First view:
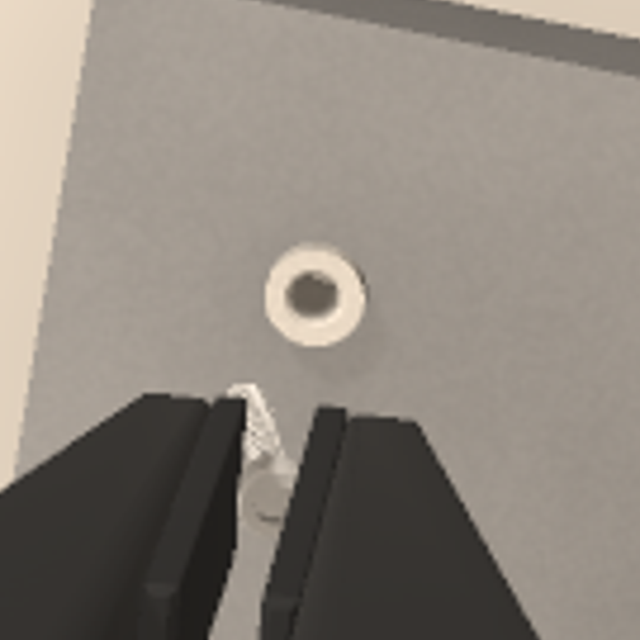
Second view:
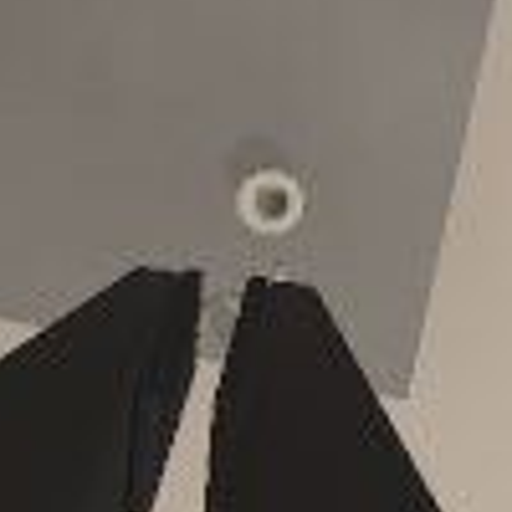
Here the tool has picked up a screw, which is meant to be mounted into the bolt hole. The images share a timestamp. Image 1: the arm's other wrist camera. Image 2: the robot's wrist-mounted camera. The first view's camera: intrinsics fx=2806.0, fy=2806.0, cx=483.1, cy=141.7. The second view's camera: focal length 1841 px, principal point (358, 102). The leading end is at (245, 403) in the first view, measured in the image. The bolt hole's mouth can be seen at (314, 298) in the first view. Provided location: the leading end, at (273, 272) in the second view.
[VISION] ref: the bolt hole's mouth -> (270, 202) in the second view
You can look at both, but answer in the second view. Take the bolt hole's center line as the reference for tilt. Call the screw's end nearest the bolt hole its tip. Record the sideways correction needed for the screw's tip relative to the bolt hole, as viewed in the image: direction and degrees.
Left, 13°
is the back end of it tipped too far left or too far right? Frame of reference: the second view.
left
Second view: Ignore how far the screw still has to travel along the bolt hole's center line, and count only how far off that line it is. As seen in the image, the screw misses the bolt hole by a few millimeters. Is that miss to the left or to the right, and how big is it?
To the right, 2.2 mm
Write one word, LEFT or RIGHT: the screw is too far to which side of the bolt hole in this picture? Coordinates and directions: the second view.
RIGHT
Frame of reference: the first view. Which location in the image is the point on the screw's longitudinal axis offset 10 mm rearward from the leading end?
(262, 460)
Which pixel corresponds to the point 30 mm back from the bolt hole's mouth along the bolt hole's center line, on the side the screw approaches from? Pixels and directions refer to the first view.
(269, 440)
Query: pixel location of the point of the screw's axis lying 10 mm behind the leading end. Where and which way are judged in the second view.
(242, 301)
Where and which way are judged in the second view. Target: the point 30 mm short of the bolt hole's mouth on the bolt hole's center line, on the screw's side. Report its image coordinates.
(245, 289)
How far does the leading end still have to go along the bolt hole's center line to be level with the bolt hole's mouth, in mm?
23.9 mm
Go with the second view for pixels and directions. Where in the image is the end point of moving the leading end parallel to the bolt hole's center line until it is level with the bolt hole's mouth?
(290, 205)
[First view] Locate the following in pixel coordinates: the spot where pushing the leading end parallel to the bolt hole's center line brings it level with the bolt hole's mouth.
(283, 294)
